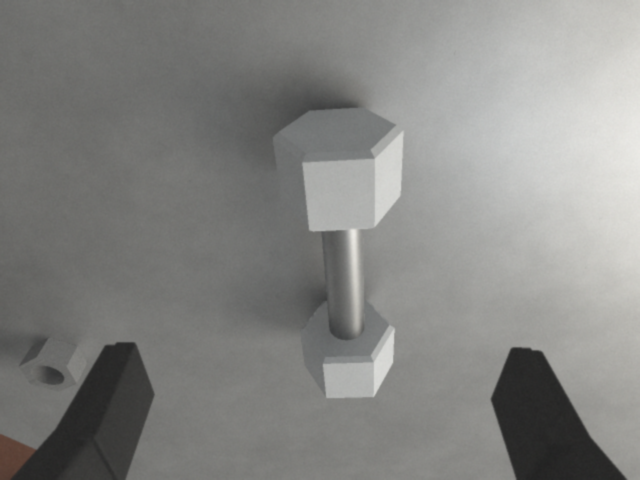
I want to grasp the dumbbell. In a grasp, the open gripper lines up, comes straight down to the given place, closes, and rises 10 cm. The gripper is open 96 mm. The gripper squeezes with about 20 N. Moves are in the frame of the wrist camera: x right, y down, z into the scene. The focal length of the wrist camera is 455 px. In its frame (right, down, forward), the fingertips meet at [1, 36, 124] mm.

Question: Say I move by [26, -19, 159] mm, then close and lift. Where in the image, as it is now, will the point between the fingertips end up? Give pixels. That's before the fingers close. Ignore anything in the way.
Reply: [363, 267]

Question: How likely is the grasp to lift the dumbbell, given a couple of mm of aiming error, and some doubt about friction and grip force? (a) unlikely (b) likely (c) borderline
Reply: c

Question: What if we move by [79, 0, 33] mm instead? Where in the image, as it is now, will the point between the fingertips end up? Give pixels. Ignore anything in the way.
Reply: [551, 344]

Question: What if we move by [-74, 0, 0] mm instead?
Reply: [50, 371]

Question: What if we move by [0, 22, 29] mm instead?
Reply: [321, 411]

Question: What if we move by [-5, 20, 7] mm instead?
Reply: [304, 435]

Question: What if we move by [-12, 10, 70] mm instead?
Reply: [294, 347]

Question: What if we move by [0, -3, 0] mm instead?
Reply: [322, 360]

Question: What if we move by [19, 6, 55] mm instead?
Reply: [369, 346]

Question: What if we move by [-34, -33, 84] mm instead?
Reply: [246, 245]
